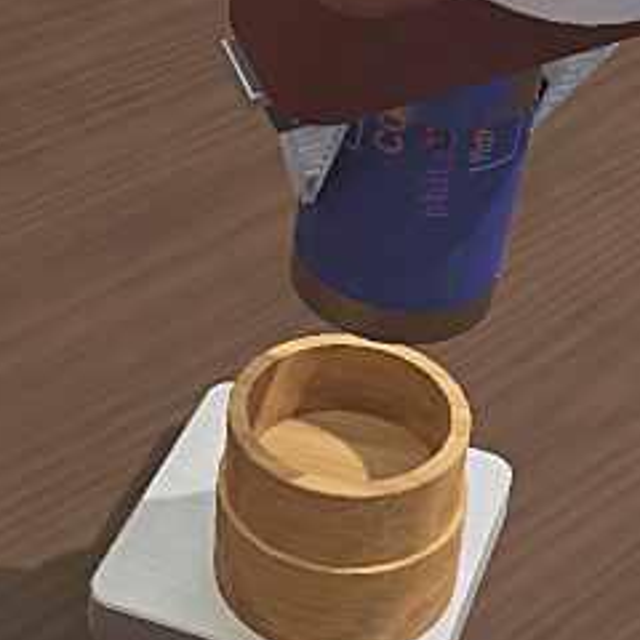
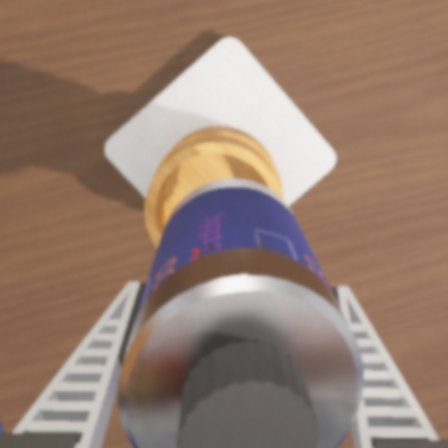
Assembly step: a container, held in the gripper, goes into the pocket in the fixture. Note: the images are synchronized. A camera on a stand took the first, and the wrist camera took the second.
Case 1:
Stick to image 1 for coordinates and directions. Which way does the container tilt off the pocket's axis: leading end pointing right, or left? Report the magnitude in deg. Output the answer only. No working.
Left, 4 degrees
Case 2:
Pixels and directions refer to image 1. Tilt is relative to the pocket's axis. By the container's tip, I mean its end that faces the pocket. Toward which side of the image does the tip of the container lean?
Left
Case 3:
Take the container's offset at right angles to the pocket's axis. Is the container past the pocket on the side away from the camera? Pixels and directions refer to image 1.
Yes
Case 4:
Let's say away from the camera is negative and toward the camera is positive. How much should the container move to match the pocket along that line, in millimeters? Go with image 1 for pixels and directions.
+3.5 mm
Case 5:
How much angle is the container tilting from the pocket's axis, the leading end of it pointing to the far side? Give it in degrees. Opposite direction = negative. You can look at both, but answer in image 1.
+1
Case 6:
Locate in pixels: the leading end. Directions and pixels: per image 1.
[390, 283]
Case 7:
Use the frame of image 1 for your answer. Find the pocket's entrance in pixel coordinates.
[349, 410]
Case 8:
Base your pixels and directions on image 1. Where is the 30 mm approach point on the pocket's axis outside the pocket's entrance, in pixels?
[357, 320]
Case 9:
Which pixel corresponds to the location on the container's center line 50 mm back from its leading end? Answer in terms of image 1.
[420, 119]
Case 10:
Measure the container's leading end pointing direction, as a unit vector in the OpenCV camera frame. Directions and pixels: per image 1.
[-0.12, 0.82, 0.56]
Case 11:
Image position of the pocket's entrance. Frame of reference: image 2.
[215, 211]
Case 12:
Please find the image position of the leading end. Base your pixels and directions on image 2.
[231, 244]
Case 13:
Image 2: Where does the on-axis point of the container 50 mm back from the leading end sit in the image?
[238, 315]
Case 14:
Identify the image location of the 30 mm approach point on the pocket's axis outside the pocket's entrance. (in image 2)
[211, 232]
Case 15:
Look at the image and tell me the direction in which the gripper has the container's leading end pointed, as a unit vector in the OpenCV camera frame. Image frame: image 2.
[-0.12, -0.17, 0.98]
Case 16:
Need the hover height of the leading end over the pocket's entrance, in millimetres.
40.1 mm
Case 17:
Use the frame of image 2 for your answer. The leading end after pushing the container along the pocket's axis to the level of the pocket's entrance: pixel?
[232, 213]
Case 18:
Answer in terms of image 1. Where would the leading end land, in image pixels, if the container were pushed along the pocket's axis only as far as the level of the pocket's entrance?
[378, 404]
